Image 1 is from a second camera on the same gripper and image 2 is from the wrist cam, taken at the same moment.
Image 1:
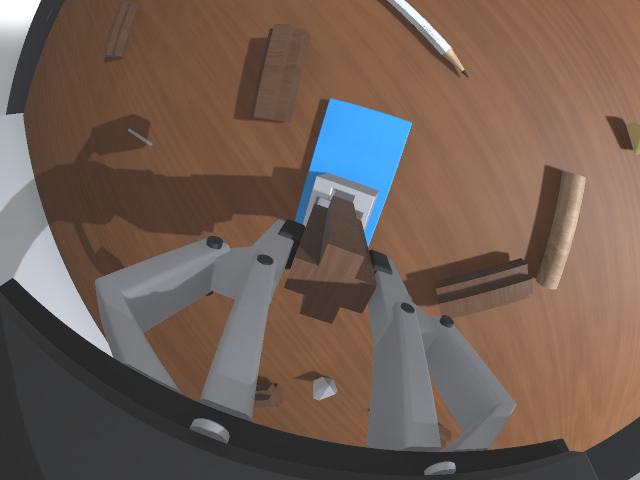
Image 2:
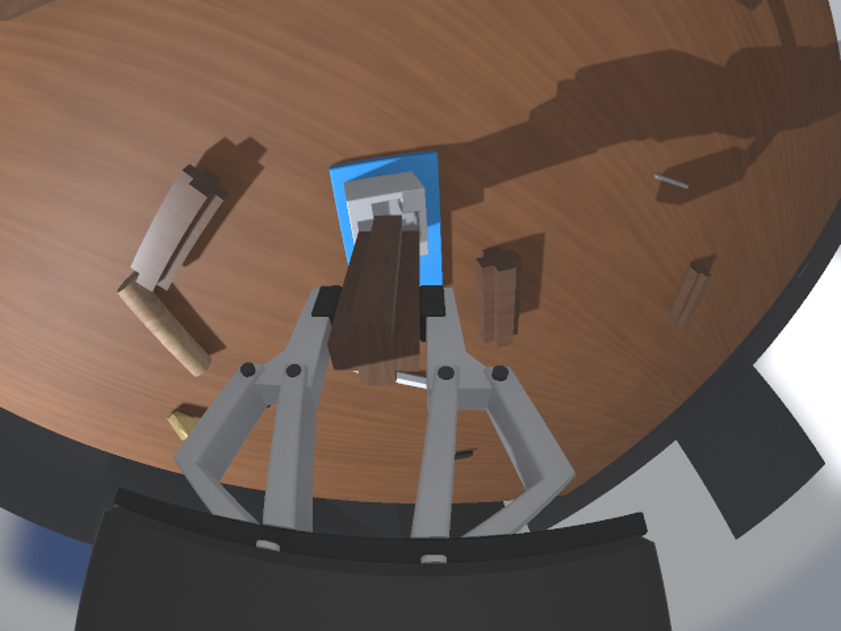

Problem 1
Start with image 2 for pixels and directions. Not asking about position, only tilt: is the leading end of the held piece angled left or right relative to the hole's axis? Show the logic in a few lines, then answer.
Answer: Leading end at (389, 242)
50 mm back along its center line: (380, 313)
If it were straight, that would be at (413, 307)
The difference has a component of 32.8 px left
At about 2.81 px/mm, that's 32.8 / 2.81 = 11.7 mm
Its back end leans asin(11.7 / 50) = 14° that way, so its leading end points right
Final answer: right

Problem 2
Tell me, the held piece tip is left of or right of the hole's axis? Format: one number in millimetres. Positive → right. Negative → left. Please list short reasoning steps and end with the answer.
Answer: Leading end at (389, 242), hole at (390, 229)
Gap along the axis ≈ 13.3 mm
Pushed straight in, it lands at (385, 230)
Its miss has a component of 5.0 px left
Scale that way ≈ 2.01 px/mm
Offset = 5.0 / 2.01 = 2.5 mm
Final answer: -2.5

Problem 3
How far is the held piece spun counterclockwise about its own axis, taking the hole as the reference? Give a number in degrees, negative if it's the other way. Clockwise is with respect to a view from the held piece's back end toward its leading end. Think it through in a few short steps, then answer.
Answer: Across its leading end, its midline runs from (359, 242) to (420, 242)
Matched to the hole, that would run from (360, 244) to (420, 240)
So it's rolled about 4° clockwise
Final answer: -4
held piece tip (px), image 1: (334, 221)
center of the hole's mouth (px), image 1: (335, 215)
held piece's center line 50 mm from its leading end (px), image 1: (331, 259)
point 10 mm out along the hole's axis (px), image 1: (331, 218)
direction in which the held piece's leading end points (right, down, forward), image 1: [0.07, -0.36, 0.93]
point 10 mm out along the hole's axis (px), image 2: (393, 238)
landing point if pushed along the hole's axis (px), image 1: (339, 216)
